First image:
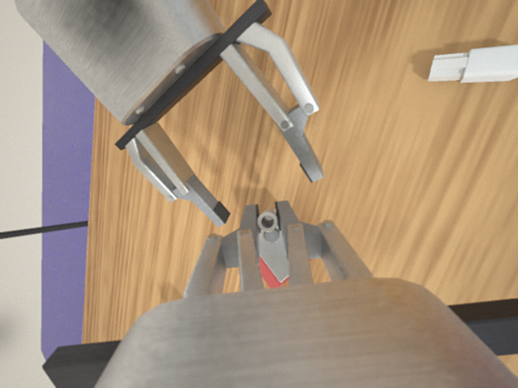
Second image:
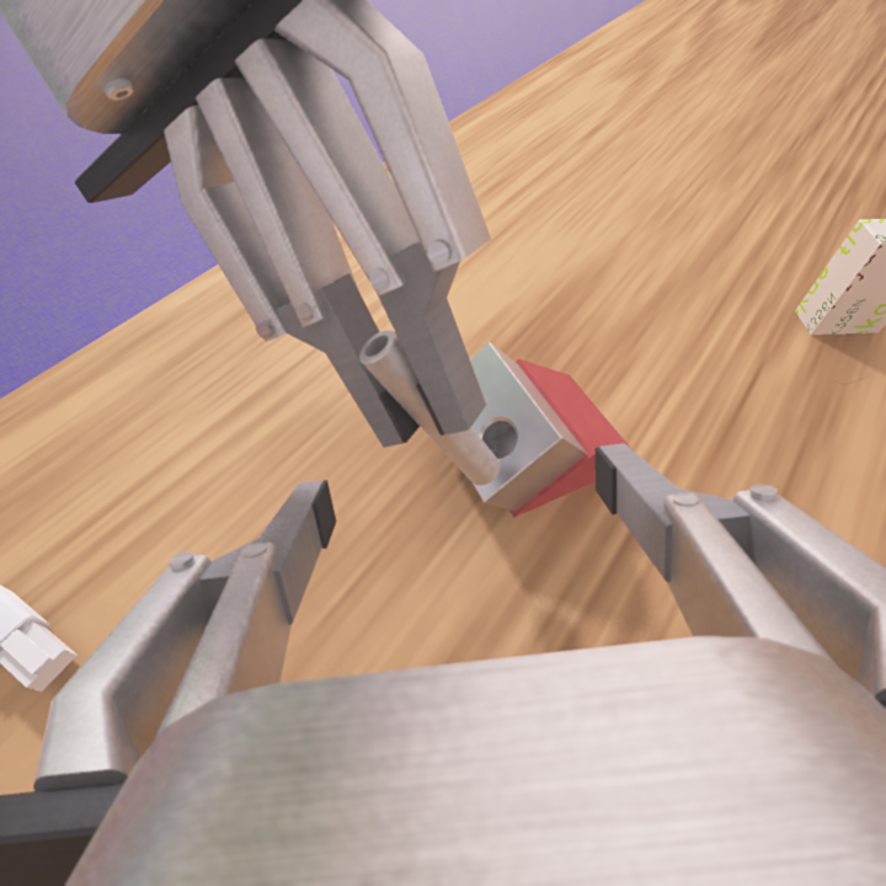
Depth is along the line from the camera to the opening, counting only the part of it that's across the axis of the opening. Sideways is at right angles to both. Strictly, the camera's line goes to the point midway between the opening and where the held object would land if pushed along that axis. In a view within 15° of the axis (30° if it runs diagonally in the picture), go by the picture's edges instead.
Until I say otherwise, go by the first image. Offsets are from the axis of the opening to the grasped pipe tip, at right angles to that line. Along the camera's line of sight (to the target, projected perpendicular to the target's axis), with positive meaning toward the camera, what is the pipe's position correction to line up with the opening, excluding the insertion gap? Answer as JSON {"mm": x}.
{"mm": 12}

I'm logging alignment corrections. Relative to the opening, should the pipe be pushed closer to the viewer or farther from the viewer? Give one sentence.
It should be pushed closer to the viewer.

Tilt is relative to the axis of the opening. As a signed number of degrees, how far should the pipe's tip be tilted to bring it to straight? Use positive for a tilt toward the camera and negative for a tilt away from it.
+21°
